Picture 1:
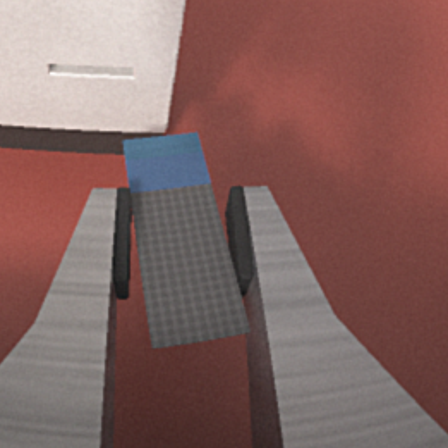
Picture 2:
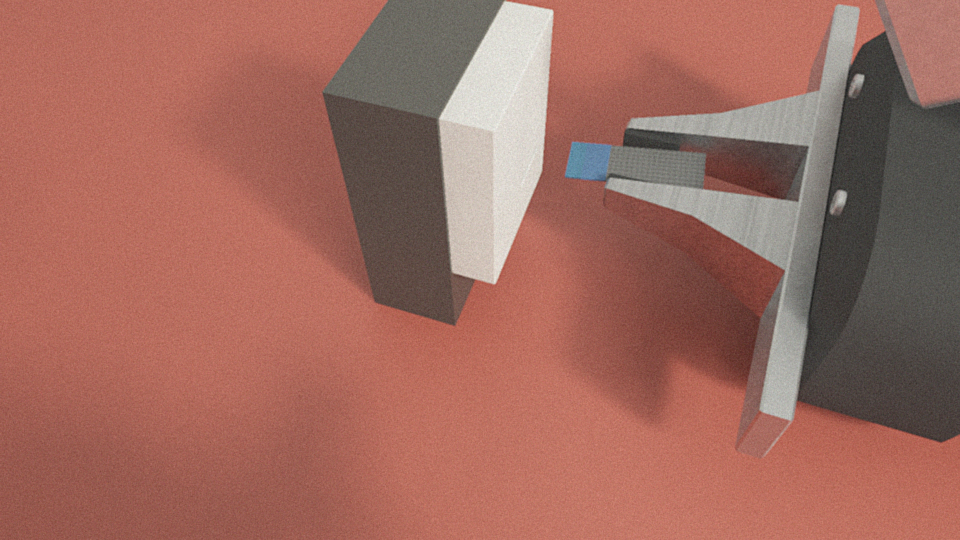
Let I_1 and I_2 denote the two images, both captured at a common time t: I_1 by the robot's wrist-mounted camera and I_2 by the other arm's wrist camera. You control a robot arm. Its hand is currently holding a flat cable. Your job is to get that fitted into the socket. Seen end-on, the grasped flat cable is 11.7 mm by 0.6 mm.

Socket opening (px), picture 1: (91, 71)
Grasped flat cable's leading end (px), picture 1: (160, 137)
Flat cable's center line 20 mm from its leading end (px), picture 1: (182, 249)
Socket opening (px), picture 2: (529, 163)
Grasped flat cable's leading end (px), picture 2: (568, 159)
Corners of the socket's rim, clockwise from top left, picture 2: (537, 142), (537, 148), (521, 185), (521, 179)
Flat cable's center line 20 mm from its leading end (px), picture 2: (648, 166)
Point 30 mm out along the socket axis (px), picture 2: (654, 193)
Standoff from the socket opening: 7 mm
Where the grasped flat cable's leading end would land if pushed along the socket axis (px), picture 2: (541, 153)
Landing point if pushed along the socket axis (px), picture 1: (158, 102)

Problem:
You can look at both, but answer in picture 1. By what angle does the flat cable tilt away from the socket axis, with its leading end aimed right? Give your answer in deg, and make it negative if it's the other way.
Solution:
-6

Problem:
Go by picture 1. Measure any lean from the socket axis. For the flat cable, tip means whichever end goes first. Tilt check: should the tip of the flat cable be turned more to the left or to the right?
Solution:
right

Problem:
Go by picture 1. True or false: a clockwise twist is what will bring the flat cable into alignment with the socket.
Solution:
True

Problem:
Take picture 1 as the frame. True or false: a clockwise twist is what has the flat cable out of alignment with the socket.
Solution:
False

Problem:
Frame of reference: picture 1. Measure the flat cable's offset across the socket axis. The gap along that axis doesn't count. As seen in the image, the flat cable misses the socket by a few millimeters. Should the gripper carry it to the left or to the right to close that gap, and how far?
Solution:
To the left, 11 mm

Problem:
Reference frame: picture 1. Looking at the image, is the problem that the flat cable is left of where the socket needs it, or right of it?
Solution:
It's right of it.

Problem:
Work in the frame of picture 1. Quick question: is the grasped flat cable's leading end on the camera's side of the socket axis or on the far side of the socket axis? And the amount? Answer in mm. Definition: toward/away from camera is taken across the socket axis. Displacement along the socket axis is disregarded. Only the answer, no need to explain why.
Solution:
7 mm to the far side

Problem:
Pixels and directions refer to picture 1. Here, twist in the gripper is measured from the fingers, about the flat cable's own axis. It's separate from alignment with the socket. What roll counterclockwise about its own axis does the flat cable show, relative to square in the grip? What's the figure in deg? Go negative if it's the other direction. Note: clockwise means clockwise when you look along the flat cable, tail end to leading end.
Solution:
0

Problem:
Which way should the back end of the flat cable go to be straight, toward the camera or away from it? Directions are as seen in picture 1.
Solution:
Away from the camera, by 5°.

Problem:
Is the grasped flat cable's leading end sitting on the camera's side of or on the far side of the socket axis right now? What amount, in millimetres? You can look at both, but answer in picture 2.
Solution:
13 mm to the far side

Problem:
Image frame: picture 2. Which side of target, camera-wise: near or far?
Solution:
Far.
